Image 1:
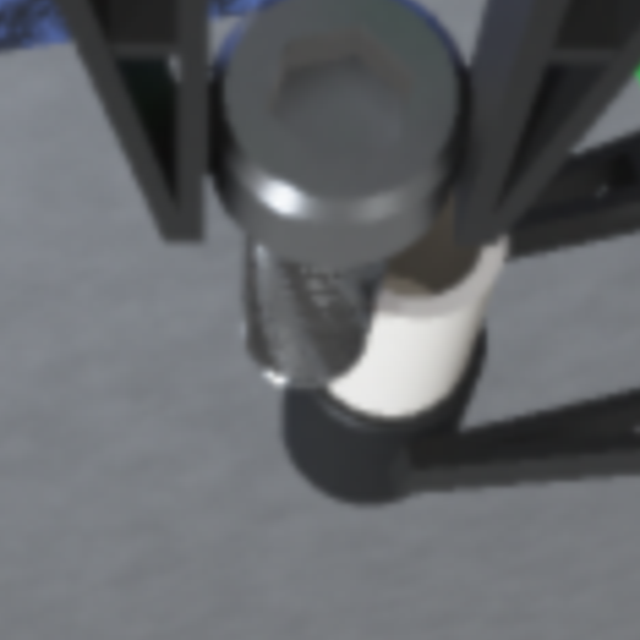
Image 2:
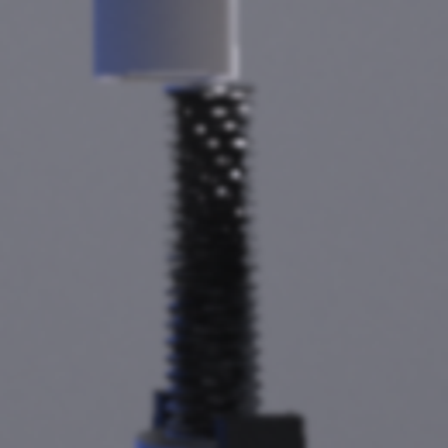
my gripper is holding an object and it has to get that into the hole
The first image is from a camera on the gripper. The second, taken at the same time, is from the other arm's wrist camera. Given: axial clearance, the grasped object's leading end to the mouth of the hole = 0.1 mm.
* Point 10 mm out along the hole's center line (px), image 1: [429, 183]
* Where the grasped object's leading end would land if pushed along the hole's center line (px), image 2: [209, 84]
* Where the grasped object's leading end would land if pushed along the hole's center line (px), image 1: [305, 328]
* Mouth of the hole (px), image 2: [165, 78]
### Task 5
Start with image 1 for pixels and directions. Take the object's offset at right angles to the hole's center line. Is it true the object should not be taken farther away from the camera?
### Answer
No
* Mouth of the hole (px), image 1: [416, 233]
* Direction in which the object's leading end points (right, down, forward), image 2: [0.00, -0.99, 0.16]
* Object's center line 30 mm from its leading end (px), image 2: [213, 392]
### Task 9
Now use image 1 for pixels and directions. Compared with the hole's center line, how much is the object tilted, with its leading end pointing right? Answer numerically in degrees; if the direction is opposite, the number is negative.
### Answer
0
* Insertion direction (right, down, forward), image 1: [0.01, 0.27, 0.96]
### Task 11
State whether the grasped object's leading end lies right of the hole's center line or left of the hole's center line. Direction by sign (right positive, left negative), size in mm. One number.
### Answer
-7
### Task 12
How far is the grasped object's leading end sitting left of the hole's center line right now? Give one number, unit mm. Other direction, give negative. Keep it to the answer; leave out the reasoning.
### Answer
7
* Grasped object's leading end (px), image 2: [209, 85]
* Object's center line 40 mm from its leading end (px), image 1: [338, 110]
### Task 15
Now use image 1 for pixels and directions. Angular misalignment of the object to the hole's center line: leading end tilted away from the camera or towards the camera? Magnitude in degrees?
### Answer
0 degrees
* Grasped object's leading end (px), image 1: [305, 327]
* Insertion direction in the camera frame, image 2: [0.00, -0.99, 0.16]
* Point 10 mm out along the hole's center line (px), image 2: [166, 185]
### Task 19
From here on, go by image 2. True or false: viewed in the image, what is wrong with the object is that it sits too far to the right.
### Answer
True
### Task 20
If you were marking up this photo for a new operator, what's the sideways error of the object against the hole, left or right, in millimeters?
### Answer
Right, 4 mm
